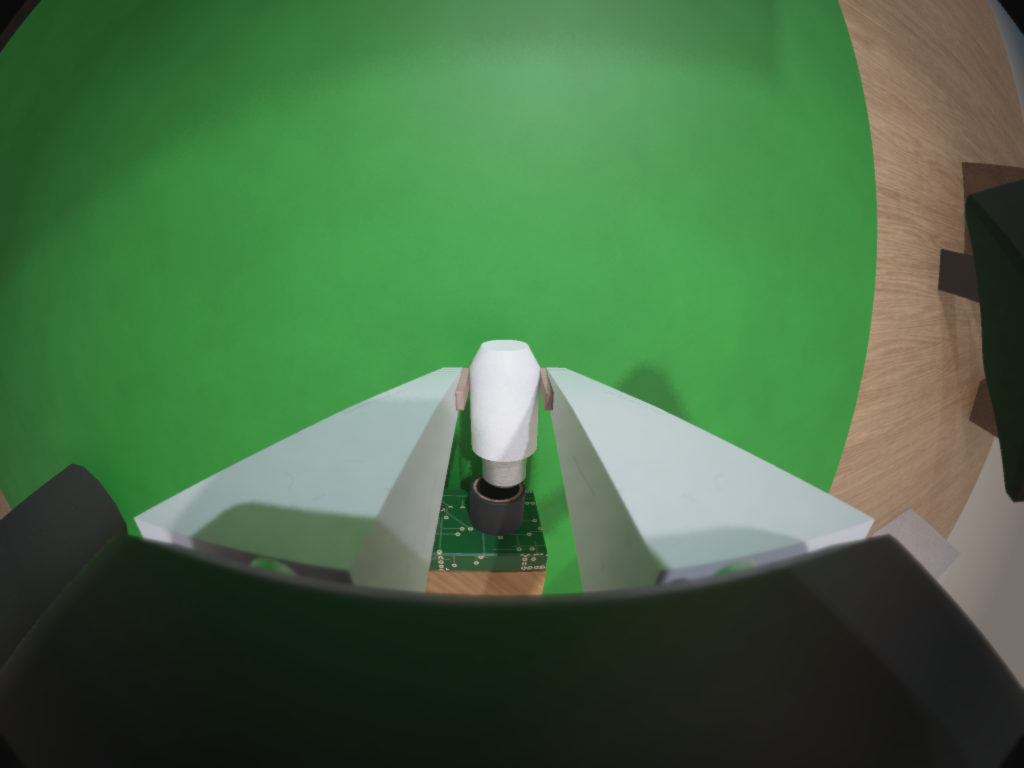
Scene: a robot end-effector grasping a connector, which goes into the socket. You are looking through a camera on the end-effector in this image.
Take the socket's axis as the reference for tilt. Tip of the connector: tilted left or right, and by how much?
Right by 3.6°

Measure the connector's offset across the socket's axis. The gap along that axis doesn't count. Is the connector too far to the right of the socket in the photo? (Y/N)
Y

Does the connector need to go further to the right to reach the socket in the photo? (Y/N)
N
